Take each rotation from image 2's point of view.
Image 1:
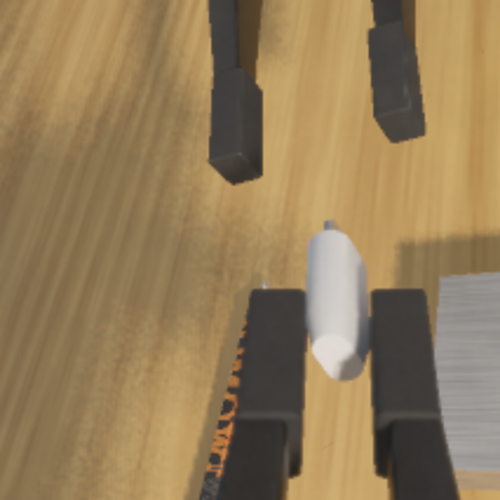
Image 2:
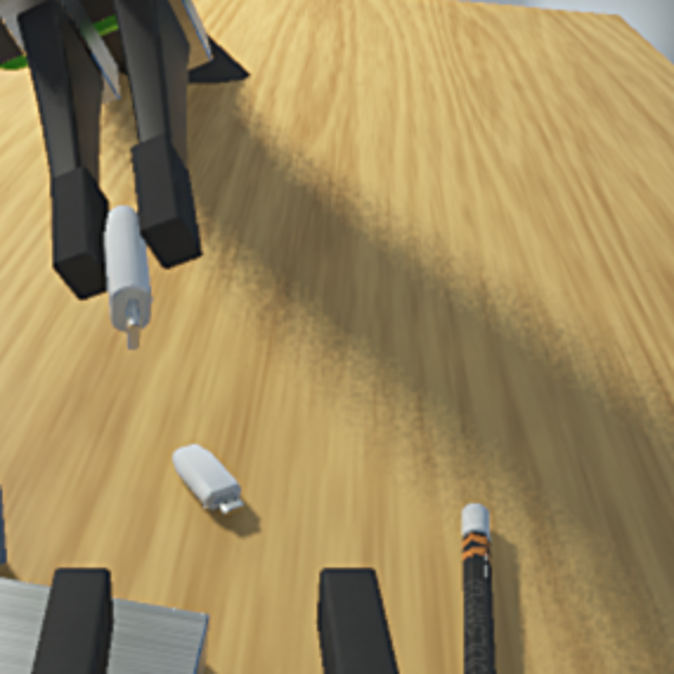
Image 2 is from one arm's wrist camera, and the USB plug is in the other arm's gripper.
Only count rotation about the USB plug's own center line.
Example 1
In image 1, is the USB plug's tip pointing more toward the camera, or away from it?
Away
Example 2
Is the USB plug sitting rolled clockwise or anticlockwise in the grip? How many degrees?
Clockwise, 28°
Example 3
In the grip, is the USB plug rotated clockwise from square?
Yes
